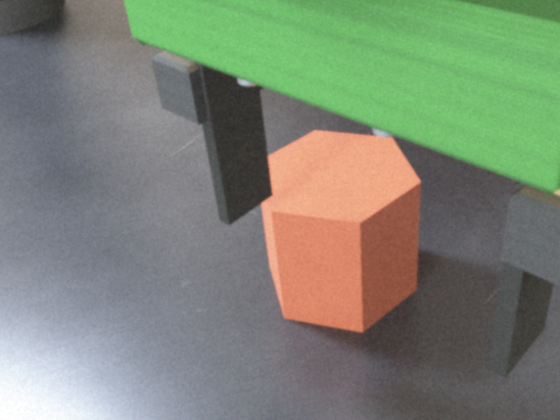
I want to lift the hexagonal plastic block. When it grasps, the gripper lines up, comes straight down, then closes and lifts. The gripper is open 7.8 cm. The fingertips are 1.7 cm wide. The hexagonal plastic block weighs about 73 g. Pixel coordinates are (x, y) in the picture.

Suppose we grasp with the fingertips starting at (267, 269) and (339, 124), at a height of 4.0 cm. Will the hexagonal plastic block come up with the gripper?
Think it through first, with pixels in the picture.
Way in: clear.
The fingers overlap it by 0.5 cm from their tips.
Width at the pads: 4.5 cm
Once gripped, the pads press on it head-on.
Weight: about 73 g
Center of mass: (338, 228), 0.8 cm horizontally from the middle of where it's gripped
The pads can hold that.
Answer: Yes
